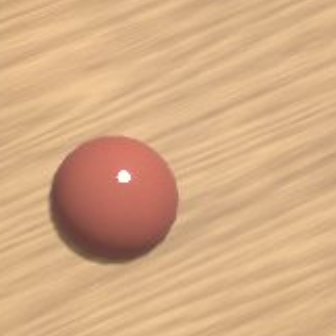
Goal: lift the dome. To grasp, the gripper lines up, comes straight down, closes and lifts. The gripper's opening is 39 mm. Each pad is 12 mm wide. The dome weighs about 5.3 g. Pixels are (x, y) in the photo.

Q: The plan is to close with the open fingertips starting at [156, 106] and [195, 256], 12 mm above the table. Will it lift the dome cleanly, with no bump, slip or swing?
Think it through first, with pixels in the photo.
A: Way in: clear.
The fingers overlap it by 2 mm from their tips.
They meet a corner or a slope.
That's too steep for friction to hold.
Answer: No.
